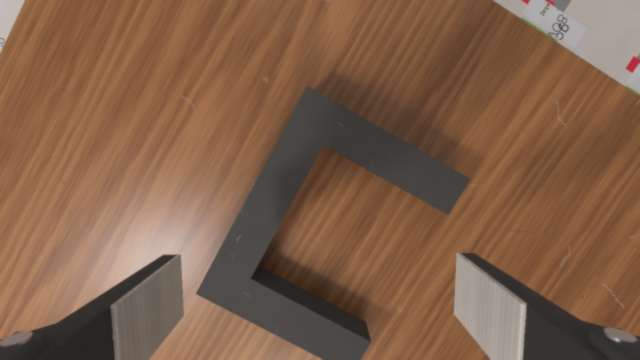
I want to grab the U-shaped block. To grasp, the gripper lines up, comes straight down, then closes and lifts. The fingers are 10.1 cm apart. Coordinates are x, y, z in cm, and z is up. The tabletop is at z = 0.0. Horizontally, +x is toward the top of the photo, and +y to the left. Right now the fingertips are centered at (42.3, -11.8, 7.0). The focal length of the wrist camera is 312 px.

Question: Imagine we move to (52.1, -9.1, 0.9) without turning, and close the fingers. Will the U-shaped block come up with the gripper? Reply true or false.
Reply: false

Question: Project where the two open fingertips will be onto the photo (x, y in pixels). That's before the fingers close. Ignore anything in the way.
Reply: (172, 58) and (362, 57)

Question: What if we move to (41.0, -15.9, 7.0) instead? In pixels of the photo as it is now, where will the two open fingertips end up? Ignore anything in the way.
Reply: (292, 317) and (560, 315)

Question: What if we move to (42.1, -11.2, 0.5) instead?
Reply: (221, 238) and (395, 237)
